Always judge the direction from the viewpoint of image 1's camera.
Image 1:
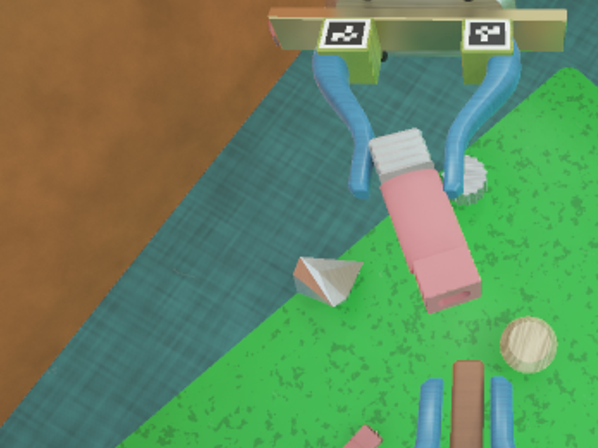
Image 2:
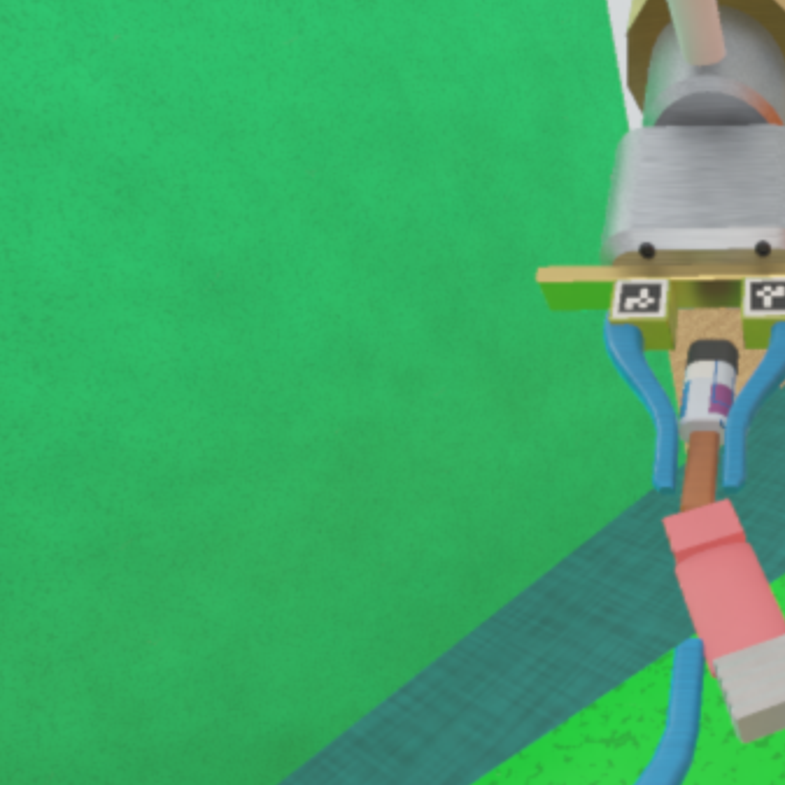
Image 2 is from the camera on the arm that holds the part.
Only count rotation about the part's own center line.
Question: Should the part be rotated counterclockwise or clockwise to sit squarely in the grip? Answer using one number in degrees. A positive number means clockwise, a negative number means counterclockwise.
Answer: -2
